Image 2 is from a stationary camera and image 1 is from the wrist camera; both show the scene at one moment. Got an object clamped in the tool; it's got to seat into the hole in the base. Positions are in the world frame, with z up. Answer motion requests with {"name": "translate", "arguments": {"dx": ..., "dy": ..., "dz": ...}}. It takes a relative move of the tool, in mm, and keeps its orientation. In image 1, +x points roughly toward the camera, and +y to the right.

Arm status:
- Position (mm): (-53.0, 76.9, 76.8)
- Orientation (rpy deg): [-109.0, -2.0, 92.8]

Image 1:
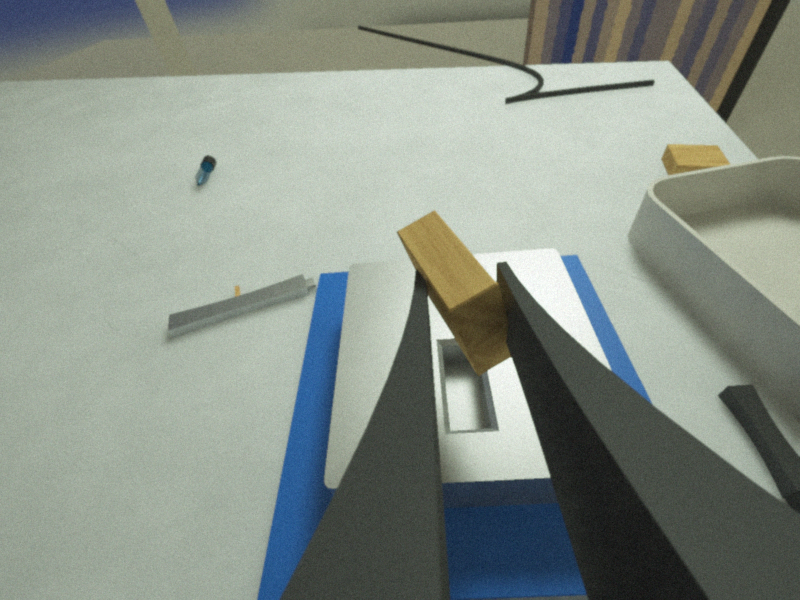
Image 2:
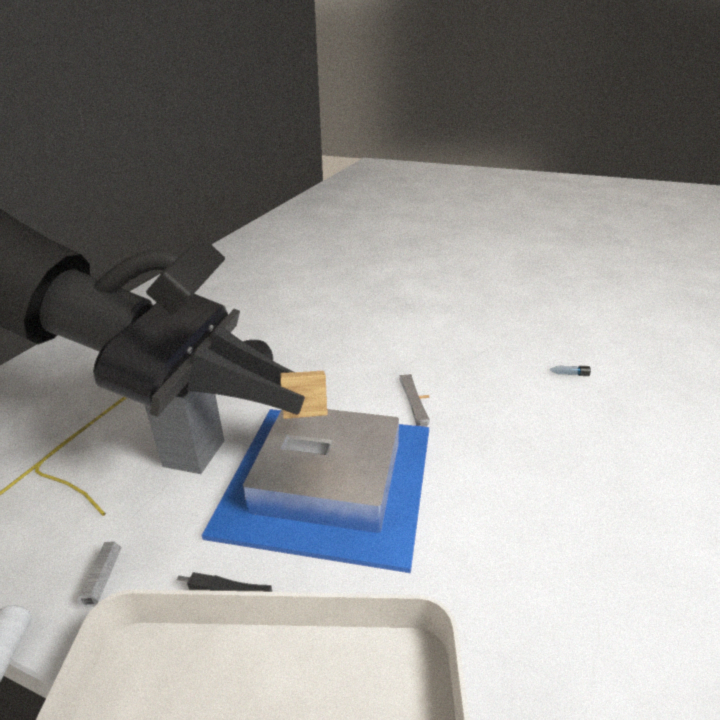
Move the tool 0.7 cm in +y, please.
{"name": "translate", "arguments": {"dx": 0.0, "dy": 7.0, "dz": 0.0}}

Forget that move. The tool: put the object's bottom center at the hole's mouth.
{"name": "translate", "arguments": {"dx": 1.0, "dy": -0.5, "dz": -30.6}}

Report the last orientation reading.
[-109.0, -2.0, 92.8]
